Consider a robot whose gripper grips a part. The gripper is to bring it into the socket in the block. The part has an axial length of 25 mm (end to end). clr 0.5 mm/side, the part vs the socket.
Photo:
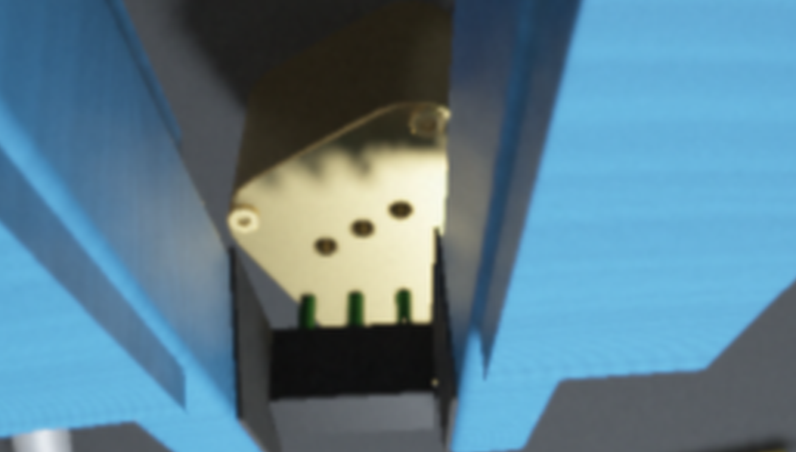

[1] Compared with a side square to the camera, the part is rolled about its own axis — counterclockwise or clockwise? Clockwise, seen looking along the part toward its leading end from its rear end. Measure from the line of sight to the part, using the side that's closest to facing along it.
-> counterclockwise

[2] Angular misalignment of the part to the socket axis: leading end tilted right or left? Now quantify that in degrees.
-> 0.0 deg

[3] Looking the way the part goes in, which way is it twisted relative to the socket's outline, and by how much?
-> Clockwise, 28.9°

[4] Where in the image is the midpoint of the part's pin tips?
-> [355, 296]

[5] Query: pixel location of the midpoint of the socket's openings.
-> [362, 228]

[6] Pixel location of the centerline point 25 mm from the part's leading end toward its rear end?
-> [353, 412]

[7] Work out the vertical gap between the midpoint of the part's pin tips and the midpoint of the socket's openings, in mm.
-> 16.9 mm

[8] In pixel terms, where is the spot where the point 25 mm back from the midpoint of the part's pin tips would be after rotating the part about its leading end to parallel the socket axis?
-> [353, 412]

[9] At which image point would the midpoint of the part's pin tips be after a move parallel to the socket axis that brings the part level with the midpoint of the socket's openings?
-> [356, 230]
